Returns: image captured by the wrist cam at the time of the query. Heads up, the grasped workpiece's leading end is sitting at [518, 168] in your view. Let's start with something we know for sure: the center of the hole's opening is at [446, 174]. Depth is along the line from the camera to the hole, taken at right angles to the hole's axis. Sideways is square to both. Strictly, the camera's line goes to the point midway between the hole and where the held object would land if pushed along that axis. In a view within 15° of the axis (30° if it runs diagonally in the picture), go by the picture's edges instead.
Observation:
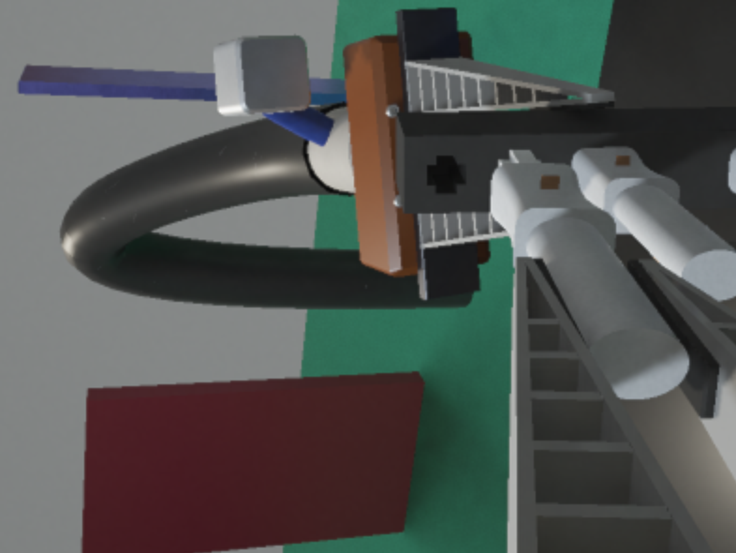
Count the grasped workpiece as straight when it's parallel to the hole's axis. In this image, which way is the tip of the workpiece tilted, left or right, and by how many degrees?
Right, 2.0 degrees

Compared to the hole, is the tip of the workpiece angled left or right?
Right.

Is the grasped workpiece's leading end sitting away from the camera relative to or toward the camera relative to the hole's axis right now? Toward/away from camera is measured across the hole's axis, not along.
Toward

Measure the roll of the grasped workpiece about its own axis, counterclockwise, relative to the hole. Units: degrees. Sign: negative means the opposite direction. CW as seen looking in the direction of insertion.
-1.7

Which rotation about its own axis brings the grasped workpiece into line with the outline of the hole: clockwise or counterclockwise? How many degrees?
Counterclockwise, 1.7°

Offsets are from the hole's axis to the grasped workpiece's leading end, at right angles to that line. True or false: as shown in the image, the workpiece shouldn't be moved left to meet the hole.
False
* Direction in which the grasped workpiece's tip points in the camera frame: [0.01, -0.22, 0.98]
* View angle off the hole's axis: 17.9°
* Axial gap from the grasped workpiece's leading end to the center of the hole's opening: 29.6 mm
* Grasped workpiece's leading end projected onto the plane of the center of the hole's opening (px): [494, 136]
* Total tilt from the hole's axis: 2.0°
